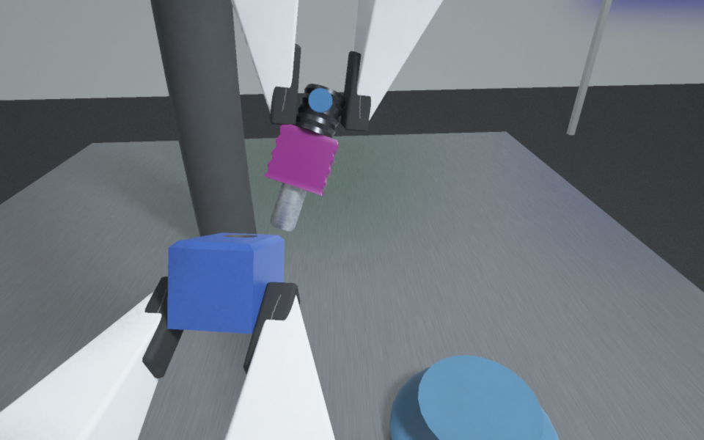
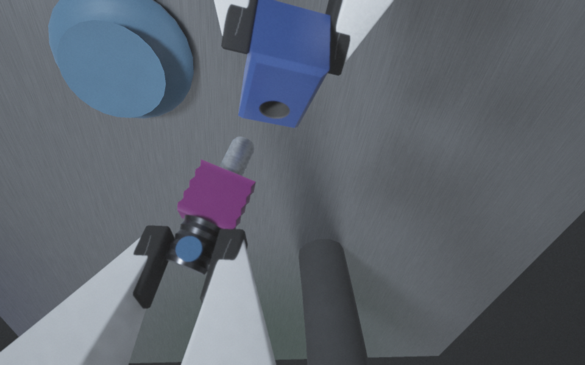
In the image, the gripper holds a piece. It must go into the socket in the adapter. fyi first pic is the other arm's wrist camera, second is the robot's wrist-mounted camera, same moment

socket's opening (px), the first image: (240, 235)
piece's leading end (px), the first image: (281, 228)
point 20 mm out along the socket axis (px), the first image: (242, 153)
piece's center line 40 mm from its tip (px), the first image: (325, 95)
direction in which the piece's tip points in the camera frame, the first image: [-0.32, 0.95, 0.03]
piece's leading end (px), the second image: (245, 142)
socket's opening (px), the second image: (274, 110)
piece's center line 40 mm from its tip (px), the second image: (186, 263)
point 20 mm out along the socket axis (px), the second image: (268, 179)
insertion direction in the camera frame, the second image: [0.06, -0.93, 0.37]
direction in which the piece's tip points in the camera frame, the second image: [0.34, -0.86, 0.37]
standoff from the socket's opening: 1.0 mm
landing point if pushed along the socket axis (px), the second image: (245, 139)
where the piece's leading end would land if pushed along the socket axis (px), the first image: (280, 231)

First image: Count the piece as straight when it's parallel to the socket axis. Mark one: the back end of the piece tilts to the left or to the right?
right

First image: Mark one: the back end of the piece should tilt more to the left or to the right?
left

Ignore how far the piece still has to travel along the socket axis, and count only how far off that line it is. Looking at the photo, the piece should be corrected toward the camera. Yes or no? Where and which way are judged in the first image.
Yes

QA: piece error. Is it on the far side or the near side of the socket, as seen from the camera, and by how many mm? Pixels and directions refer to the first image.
Far side, 16.6 mm

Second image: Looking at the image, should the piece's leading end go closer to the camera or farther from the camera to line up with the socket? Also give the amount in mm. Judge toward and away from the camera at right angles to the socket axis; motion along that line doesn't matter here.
closer, 18.1 mm

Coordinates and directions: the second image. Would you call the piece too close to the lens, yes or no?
No
